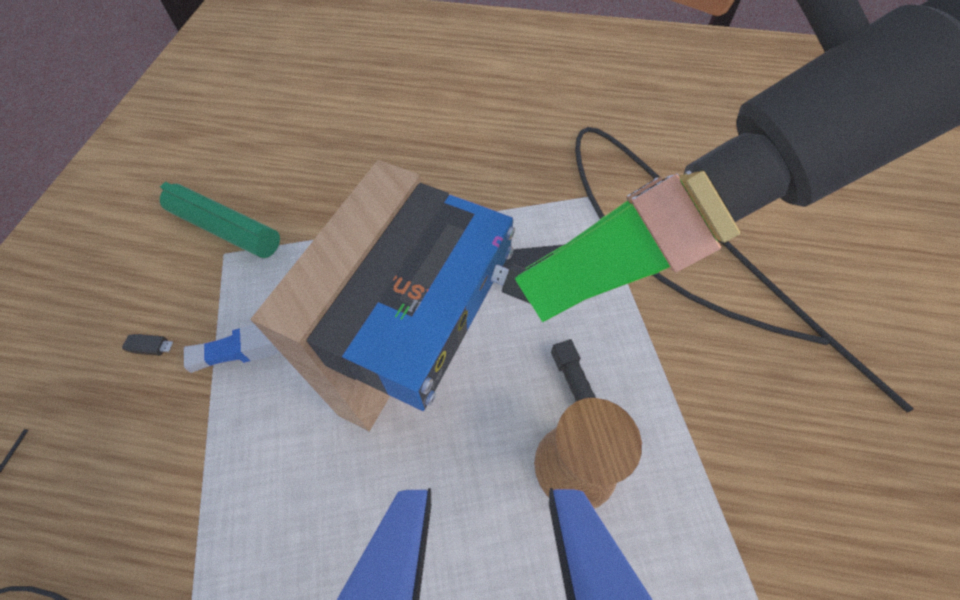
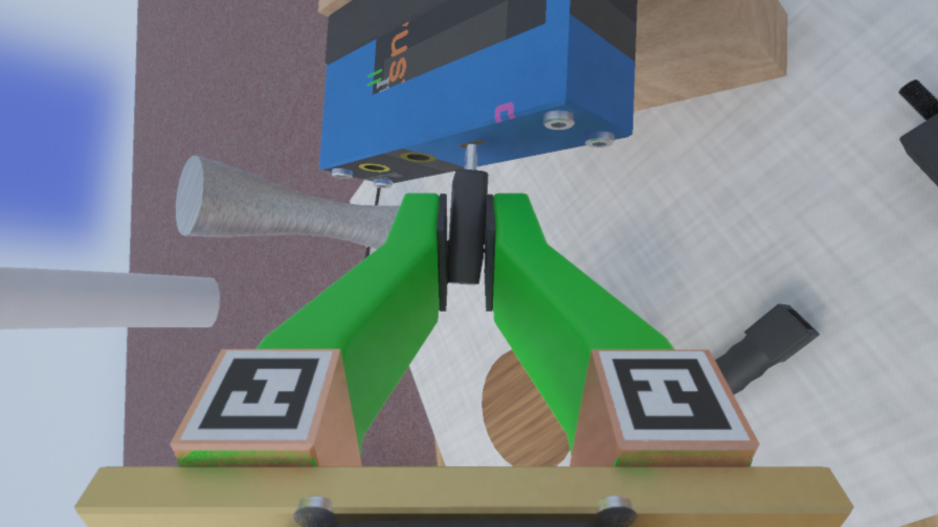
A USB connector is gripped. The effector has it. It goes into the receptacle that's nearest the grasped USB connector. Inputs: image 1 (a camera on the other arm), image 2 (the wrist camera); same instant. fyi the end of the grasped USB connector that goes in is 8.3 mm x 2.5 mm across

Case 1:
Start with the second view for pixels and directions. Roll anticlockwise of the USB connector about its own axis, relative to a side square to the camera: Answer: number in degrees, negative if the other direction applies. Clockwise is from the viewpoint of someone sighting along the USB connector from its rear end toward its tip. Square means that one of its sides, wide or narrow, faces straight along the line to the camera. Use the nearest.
-5

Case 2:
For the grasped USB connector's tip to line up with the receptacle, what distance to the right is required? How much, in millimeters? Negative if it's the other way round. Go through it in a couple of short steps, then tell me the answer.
Tip at (471, 148), receptacle at (471, 144)
Gap along the axis ≈ 2.9 mm
Pushed straight in, it lands at (472, 136)
Its miss has a component of 0.0 px to the right
Scale that way ≈ 3.97 px/mm
Offset = 0.0 / 3.97 = 0.0 mm
=> 0.0

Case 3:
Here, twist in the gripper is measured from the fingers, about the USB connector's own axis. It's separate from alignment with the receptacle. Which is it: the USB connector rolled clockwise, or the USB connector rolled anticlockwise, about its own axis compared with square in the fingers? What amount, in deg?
5° clockwise

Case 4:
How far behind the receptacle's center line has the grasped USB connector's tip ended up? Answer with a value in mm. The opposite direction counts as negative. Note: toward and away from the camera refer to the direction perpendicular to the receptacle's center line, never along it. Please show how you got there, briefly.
The second view: tip at (471, 148), receptacle at (471, 144)
The first view: tip at (493, 272), receptacle at (483, 283)
Let g be the gap along the axis, d the offset away from the second view's camera, and s the offset to the right in the second view
s ≈ 0.0 mm
In the second view it looks 0.9 mm out along the axis: 0.96 g + 0.29 d = 0.9
In the first view it looks -6.3 mm across the axis (down is positive): 0.96 d - 0.26 s = -6.3
Solving: g = 2.9 mm, d = -6.6 mm
=> -6.6

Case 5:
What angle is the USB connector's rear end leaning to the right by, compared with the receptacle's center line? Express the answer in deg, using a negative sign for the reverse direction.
0

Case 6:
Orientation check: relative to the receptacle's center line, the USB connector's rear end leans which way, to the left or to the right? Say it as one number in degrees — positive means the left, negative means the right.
0

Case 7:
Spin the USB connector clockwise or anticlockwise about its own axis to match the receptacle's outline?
clockwise

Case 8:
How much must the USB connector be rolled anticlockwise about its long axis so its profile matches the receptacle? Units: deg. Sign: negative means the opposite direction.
-39
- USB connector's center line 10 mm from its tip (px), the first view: (513, 280)
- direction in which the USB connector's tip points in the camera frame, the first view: [-0.90, -0.37, 0.23]
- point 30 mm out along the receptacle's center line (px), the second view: (465, 259)
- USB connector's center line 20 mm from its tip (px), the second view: (466, 228)
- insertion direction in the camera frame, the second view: [0.06, -1.00, 0.07]
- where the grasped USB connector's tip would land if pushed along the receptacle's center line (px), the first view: (487, 270)
